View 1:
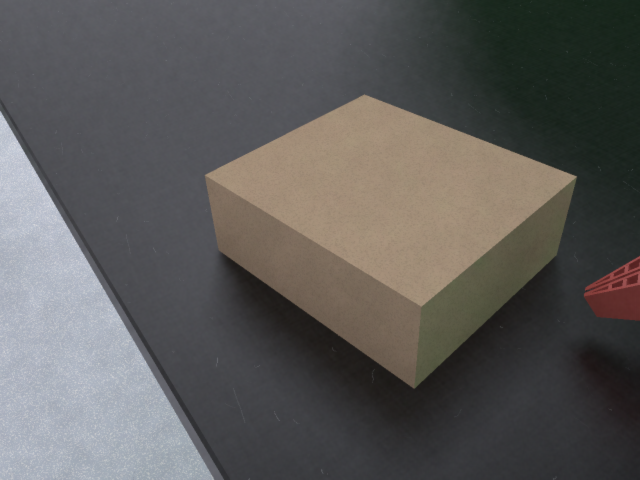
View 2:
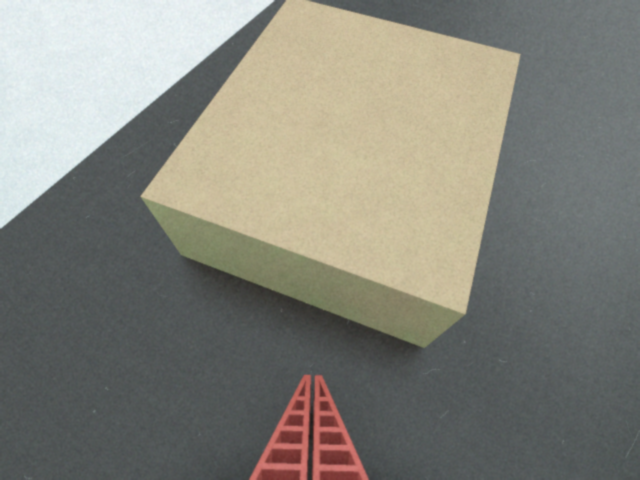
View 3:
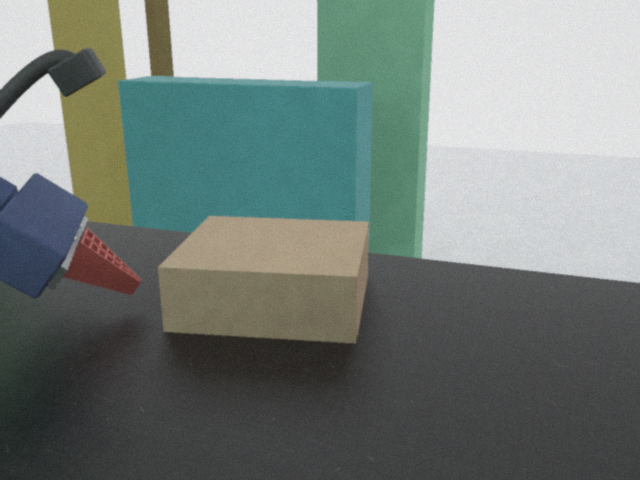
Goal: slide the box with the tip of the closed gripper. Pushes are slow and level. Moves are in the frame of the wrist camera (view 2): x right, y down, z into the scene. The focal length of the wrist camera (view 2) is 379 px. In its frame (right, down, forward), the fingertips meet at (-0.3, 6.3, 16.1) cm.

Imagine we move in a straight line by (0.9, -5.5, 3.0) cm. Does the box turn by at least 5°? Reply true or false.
false

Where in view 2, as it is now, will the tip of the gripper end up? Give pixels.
(331, 255)

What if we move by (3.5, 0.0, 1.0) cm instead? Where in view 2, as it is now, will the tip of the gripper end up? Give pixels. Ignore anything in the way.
(390, 380)

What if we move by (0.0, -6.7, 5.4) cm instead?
(314, 232)

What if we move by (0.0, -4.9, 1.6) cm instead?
(313, 269)
